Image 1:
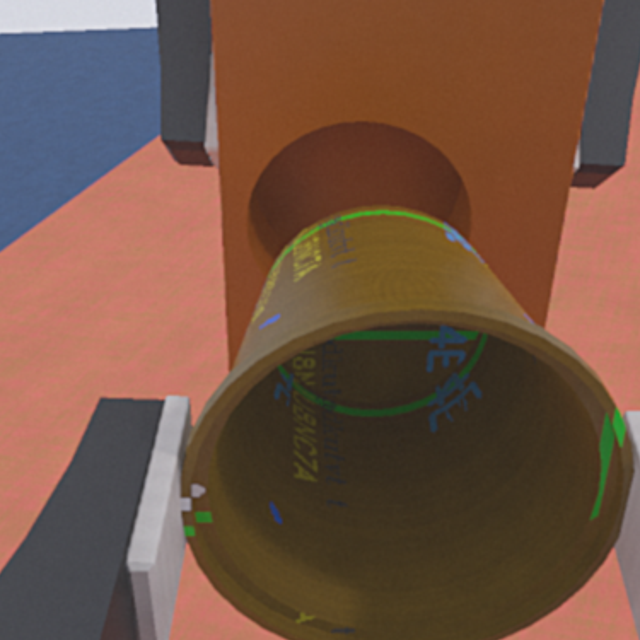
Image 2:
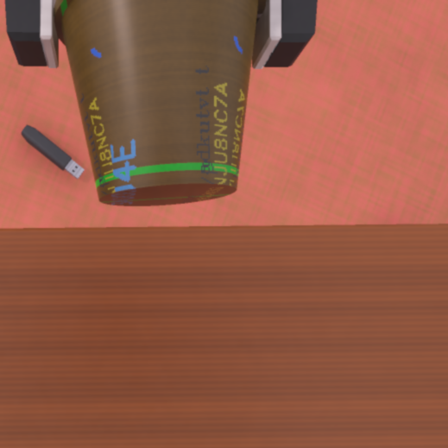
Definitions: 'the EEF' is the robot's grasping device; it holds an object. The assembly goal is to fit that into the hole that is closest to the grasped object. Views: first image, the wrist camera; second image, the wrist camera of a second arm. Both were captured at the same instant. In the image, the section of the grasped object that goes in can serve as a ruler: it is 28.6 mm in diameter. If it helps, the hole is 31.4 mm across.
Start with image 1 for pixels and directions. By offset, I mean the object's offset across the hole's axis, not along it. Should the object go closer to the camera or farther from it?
Closer
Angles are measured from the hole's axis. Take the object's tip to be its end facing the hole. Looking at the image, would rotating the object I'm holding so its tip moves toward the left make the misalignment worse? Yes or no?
Yes
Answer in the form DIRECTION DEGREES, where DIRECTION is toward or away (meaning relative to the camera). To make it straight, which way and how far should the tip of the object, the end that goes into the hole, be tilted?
toward 4
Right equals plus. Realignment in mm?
-2 mm
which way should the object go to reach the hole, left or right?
left
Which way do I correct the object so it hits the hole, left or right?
left
